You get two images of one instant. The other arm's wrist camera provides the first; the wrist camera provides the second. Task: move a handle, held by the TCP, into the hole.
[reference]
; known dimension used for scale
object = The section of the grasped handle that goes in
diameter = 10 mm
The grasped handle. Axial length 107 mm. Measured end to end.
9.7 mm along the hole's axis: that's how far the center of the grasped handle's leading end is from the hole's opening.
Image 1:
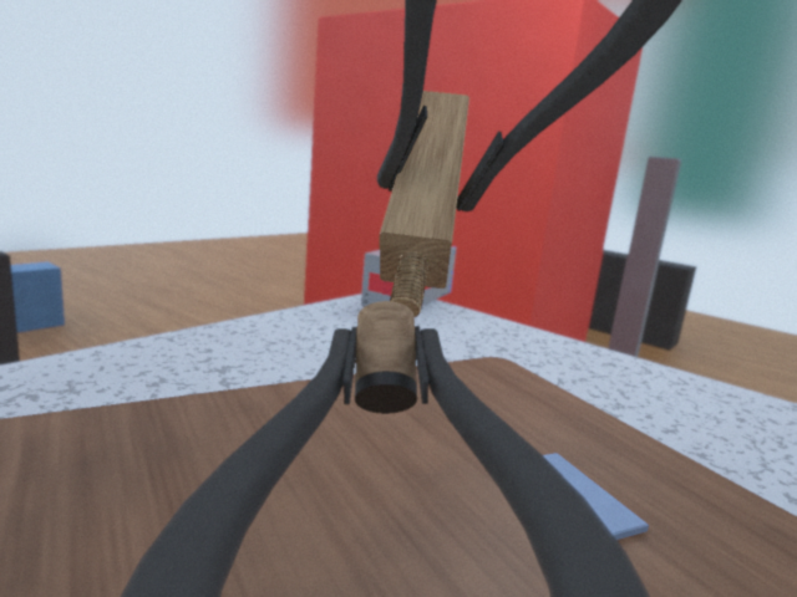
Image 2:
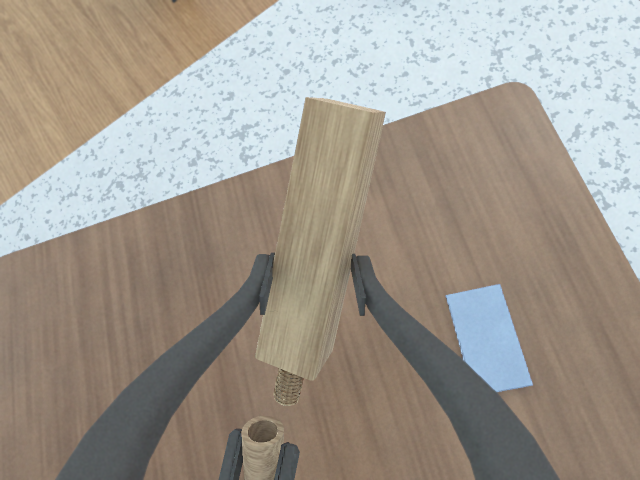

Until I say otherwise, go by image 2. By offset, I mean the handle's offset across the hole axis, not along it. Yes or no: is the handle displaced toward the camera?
No
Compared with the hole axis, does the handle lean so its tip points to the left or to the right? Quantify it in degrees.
10.0° left
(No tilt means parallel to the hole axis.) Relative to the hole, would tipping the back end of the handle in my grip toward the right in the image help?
No
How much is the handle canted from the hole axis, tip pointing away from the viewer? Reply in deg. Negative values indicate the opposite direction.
+2.4
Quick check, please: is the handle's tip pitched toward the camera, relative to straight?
No
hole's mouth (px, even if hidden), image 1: [385, 318]
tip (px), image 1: [404, 309]
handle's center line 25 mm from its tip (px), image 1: [416, 250]
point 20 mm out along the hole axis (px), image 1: [385, 263]
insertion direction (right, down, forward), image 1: [0.01, 0.79, -0.61]
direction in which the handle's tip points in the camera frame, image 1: [-0.16, 0.76, -0.63]
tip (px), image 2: [286, 397]
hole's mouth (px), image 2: [262, 430]
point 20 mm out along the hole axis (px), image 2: [261, 385]
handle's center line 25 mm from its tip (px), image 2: [297, 341]
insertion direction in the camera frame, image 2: [-0.02, 0.94, 0.34]
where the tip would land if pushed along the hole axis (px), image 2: [286, 418]
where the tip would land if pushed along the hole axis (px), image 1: [405, 336]
